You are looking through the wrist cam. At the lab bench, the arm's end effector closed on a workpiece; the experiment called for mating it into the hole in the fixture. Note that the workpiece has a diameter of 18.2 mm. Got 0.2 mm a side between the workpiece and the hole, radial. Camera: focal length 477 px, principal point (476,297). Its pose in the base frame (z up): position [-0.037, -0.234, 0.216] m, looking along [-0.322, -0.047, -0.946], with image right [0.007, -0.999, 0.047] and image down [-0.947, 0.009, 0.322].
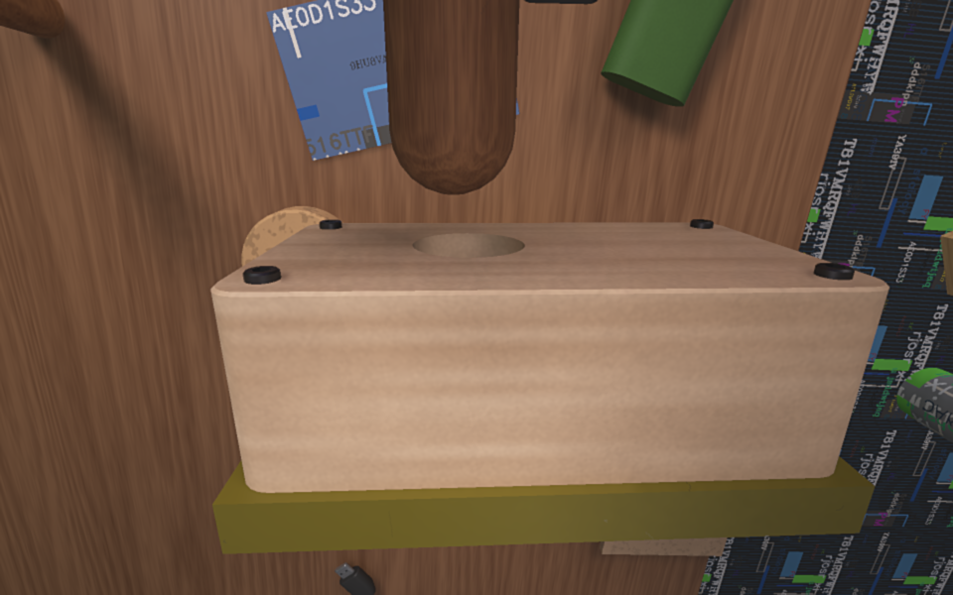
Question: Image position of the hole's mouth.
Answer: (468,244)
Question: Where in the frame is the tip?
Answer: (453,193)
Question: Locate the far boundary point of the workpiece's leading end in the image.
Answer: (453,192)
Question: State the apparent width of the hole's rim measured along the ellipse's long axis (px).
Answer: 112
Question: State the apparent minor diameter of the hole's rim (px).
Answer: 24
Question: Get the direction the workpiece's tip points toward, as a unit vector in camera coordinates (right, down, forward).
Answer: [-0.01, 0.95, 0.32]
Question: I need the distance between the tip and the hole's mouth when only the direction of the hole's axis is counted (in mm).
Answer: 8.8
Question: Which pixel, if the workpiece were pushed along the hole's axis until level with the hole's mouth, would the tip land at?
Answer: (453,250)
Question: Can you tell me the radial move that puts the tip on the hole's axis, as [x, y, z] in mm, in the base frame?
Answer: [0.0, -2.5, -4.5]
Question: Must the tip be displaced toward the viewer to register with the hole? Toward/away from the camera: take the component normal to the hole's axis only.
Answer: no
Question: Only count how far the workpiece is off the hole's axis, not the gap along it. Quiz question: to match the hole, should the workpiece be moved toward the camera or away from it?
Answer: Away from it
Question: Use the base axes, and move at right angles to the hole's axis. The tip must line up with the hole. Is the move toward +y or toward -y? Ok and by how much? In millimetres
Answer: 2.5 mm -y
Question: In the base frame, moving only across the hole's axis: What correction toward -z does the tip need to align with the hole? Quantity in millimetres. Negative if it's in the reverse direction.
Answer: 4.5
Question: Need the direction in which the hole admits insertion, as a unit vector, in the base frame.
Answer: [-1.00, 0.00, 0.00]
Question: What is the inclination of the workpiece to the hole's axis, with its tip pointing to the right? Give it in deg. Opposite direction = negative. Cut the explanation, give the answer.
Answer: 0
